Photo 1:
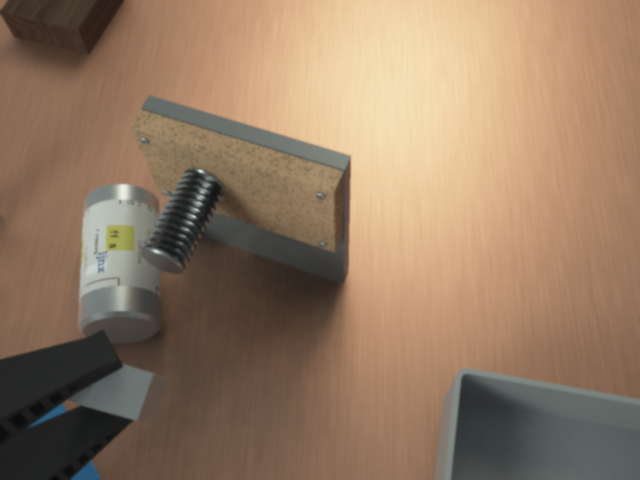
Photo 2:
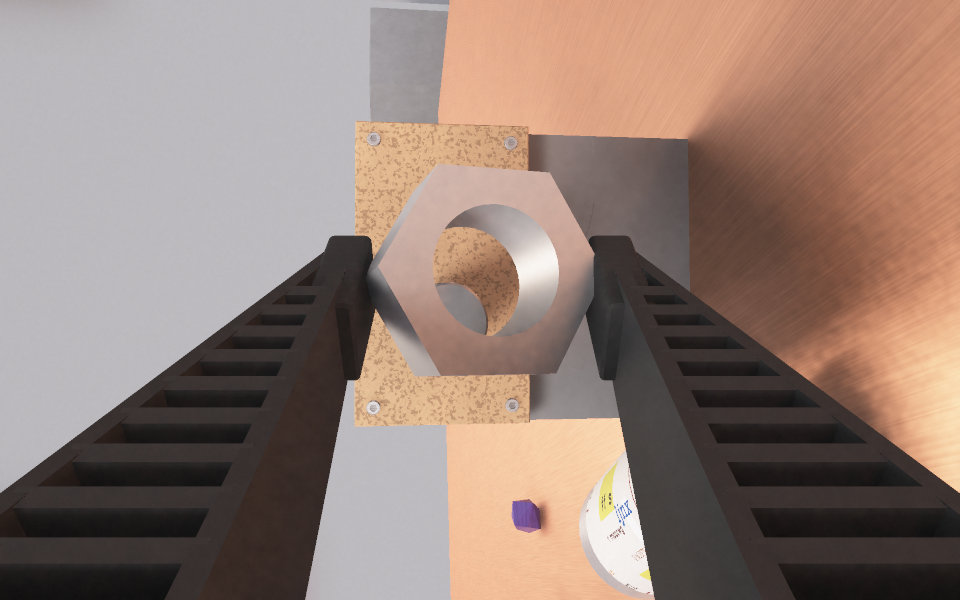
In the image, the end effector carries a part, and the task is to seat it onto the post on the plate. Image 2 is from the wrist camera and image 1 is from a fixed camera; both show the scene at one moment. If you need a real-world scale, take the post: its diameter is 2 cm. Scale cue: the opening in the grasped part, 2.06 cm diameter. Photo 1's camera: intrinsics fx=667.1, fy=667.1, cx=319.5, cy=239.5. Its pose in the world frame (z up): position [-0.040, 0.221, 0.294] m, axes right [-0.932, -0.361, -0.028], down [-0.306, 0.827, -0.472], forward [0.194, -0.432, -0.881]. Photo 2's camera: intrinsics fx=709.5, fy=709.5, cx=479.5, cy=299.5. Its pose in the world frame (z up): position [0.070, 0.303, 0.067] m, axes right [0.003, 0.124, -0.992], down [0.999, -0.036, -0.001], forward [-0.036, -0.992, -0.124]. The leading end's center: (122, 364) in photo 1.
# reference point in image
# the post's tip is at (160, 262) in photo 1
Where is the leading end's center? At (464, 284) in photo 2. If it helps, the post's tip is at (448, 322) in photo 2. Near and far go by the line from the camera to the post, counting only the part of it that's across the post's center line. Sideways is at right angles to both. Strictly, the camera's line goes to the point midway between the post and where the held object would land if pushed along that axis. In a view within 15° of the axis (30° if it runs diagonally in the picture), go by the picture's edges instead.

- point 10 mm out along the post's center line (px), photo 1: (149, 283)
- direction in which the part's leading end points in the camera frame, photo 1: [0.28, -0.92, 0.26]
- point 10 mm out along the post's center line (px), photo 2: (451, 322)
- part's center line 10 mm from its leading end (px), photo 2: (483, 276)
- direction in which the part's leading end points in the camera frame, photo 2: [-0.32, 0.11, 0.94]
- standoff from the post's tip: 43.2 mm
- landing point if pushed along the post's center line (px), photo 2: (446, 294)
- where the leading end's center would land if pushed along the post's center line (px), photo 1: (175, 266)
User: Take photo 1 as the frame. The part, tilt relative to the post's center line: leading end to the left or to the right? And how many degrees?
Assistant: left, 9°
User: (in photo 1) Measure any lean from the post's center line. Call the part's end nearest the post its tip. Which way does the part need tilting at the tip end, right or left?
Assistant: Right
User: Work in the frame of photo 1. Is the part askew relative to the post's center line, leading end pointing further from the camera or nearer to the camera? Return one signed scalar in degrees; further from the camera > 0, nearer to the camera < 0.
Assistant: -9
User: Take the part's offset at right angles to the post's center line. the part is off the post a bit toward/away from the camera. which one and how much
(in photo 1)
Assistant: toward, 3.1 mm
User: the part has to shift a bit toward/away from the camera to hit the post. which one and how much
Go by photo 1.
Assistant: away, 3.1 mm
